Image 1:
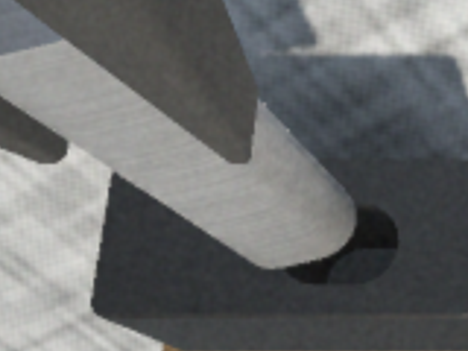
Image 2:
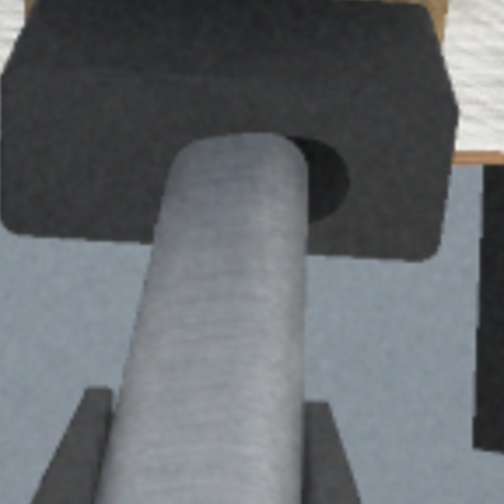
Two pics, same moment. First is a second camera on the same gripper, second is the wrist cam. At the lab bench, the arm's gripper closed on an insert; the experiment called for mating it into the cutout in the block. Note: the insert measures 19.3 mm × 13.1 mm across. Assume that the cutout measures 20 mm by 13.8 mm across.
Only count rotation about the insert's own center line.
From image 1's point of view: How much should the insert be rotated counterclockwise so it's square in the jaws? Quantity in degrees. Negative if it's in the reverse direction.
-14
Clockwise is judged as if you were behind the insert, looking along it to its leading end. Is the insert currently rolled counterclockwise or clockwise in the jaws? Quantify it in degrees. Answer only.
Counterclockwise, 14°
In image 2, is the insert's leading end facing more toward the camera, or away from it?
Away
